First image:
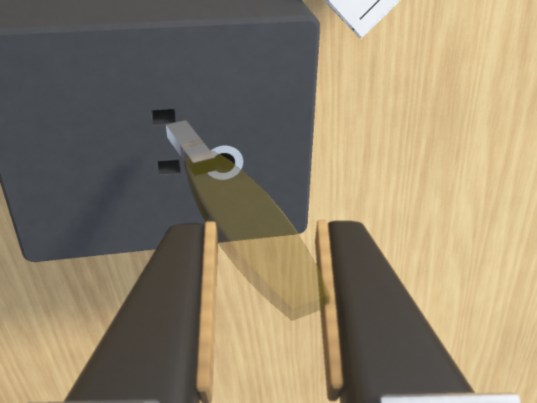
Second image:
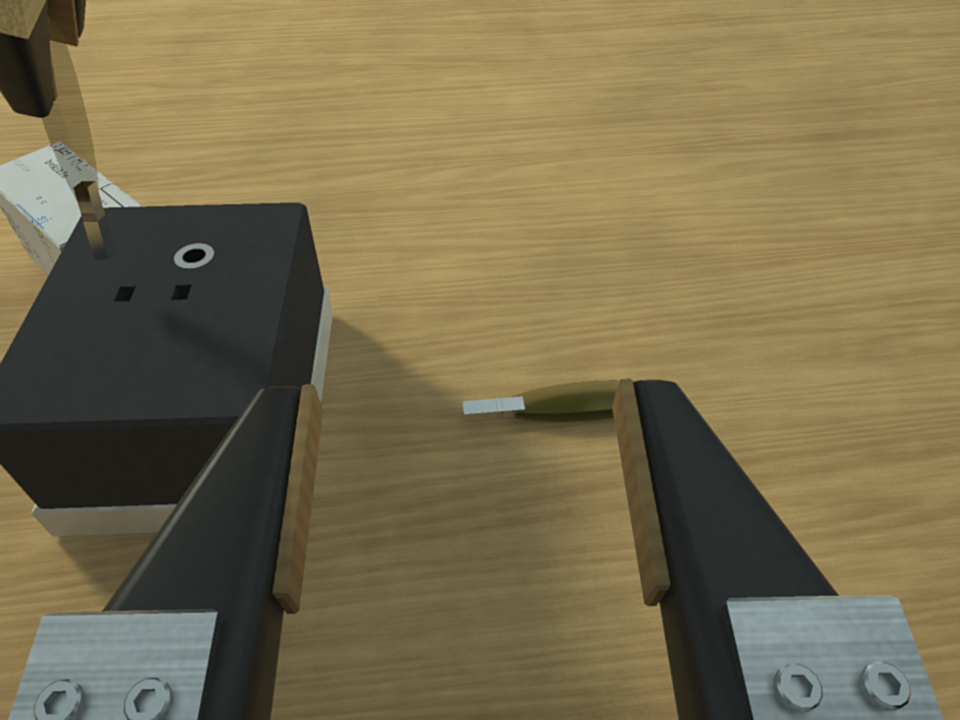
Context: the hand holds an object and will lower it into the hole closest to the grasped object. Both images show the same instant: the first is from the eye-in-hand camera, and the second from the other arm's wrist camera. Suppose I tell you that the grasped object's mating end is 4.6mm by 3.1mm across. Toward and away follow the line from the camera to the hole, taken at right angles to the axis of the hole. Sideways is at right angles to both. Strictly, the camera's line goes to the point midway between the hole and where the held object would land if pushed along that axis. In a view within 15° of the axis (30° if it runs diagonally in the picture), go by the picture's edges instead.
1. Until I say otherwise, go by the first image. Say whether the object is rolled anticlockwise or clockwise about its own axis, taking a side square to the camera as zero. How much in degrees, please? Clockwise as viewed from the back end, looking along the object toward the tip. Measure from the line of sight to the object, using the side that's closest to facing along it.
27° clockwise
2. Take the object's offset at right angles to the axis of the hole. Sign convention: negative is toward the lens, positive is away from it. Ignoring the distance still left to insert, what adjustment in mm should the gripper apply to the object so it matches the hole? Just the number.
1.8
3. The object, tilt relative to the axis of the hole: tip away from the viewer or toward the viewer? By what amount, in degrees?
1° toward
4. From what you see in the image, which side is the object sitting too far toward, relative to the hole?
The right
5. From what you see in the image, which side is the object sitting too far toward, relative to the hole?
The right
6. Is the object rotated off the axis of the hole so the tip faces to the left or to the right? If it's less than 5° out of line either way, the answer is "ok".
Left
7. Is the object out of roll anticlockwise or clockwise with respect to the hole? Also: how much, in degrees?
1° anticlockwise
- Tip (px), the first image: [176, 128]
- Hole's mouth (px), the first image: [163, 117]
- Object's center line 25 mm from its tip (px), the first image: [220, 187]
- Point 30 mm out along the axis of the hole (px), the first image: [168, 187]
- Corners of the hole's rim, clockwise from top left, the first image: [151, 110], [174, 109], [175, 123], [153, 125]
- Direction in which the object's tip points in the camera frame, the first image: [-0.44, -0.53, 0.72]
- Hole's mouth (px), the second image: [124, 293]
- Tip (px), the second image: [105, 255]
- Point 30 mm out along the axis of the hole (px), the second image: [72, 188]
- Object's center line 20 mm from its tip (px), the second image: [80, 171]
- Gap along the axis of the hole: 9.6 mm
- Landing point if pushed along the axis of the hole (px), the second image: [120, 286]
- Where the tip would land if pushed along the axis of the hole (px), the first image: [174, 109]
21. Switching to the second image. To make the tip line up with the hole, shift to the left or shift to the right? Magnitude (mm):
0.2 mm right
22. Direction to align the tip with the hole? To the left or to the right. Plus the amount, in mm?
0.2 mm right
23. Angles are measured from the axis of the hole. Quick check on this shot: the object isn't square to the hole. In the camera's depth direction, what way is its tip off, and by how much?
Toward the camera, 13°
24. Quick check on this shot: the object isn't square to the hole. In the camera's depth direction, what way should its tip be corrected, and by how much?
Away from the camera, 13°
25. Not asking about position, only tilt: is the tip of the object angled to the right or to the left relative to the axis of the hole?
Left
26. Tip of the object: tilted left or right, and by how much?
Left by 9°
